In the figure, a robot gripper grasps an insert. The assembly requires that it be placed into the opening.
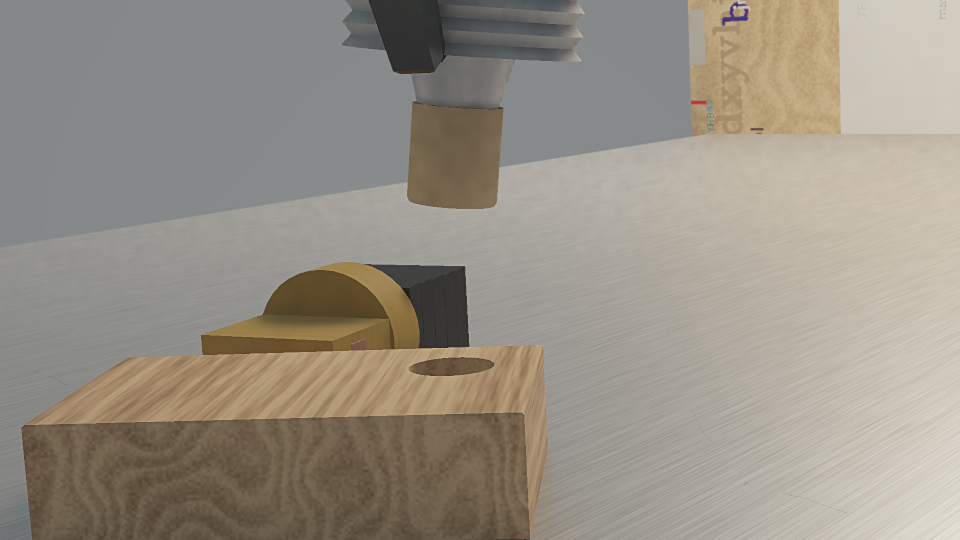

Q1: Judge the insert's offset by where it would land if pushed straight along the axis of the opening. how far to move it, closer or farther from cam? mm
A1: farther, 11.3 mm
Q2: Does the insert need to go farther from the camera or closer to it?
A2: Farther from the camera, by 11.3 mm.
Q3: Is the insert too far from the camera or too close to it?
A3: Too close to the camera, by 11.3 mm.
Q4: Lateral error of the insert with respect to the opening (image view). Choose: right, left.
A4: Right
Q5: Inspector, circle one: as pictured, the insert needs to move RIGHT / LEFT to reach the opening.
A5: Left
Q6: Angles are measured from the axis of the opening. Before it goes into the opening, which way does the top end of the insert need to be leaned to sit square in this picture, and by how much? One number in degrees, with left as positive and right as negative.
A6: 7°
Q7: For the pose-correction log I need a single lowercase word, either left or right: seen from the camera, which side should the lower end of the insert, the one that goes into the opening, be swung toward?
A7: right
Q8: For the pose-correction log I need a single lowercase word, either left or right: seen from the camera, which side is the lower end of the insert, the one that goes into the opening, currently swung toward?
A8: left
